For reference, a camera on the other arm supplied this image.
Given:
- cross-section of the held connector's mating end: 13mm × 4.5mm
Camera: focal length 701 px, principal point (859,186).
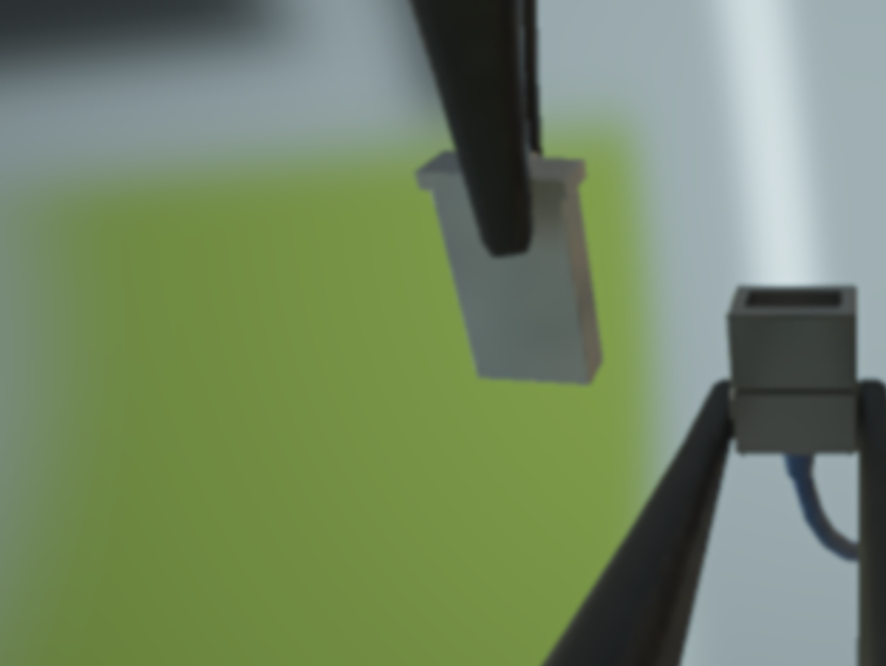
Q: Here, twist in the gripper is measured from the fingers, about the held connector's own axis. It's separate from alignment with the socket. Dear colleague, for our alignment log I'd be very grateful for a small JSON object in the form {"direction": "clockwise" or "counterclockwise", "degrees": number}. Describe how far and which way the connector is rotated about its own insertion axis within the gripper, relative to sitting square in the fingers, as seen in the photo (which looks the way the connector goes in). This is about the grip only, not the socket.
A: {"direction": "clockwise", "degrees": 21}

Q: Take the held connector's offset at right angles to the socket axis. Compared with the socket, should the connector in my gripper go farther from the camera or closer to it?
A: It should go farther from the camera.

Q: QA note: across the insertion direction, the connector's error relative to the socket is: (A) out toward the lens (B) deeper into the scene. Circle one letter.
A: A

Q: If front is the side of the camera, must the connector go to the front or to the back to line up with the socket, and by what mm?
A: To the back, 10.1 mm.

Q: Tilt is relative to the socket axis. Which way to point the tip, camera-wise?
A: Toward the camera.

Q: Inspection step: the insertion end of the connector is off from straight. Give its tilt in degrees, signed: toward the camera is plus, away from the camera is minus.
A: -8°

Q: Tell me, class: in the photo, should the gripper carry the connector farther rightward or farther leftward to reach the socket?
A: It should carry it farther rightward.

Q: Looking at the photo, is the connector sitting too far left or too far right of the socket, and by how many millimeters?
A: Too far left, 31.6 mm

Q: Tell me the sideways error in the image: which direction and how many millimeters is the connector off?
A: Left, 31.6 mm
